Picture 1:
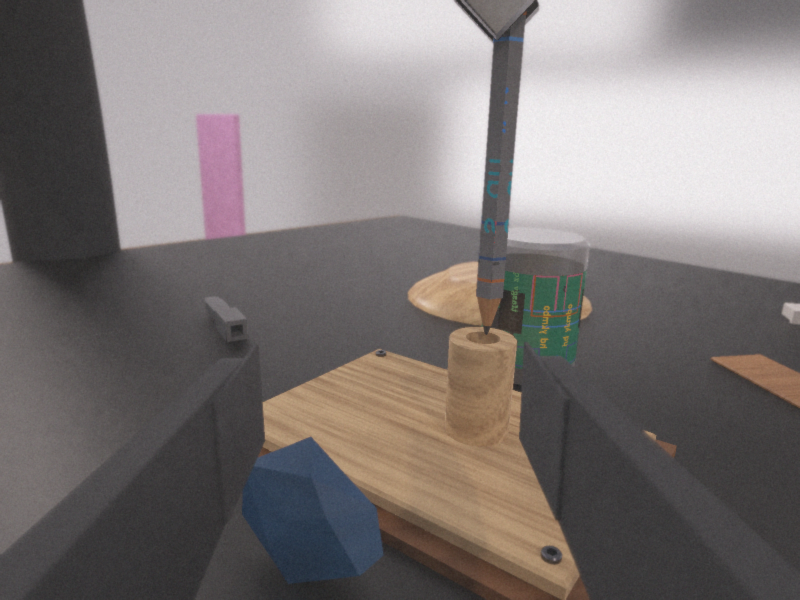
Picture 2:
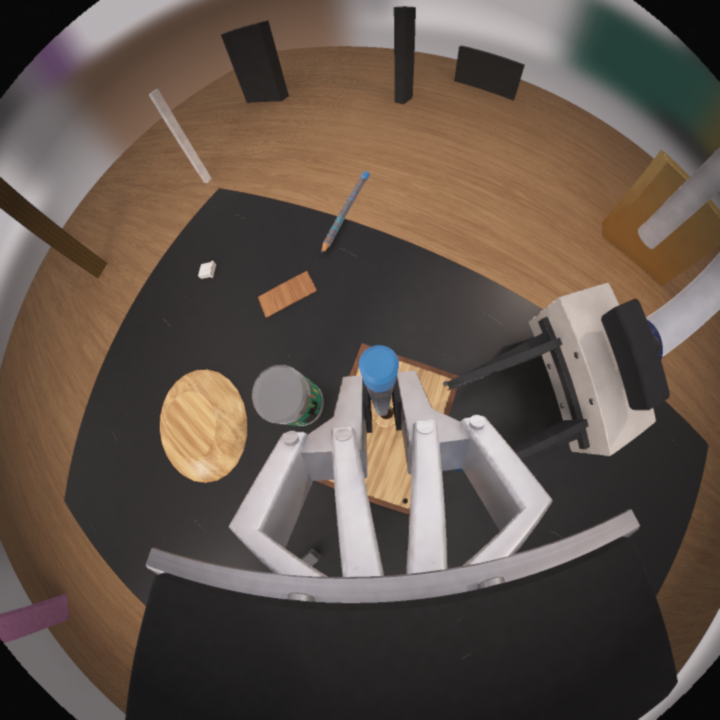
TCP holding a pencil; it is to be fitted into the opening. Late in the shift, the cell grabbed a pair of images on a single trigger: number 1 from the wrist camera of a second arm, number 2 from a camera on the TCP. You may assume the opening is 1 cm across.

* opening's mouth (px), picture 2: (386, 412)
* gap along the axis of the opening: 0 mm
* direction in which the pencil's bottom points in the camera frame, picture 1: [-0.03, 0.96, 0.29]
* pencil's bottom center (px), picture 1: (486, 334)
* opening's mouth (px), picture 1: (483, 337)
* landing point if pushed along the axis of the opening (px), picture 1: (486, 334)
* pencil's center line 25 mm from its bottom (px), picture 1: (492, 249)
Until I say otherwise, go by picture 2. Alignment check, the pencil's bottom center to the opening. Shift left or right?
right
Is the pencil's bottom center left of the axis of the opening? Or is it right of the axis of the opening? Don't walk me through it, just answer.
left
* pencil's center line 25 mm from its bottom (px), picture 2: (382, 408)
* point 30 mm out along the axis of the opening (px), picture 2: (387, 408)
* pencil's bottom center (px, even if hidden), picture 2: (382, 411)
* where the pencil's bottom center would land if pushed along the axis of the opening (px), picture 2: (382, 411)
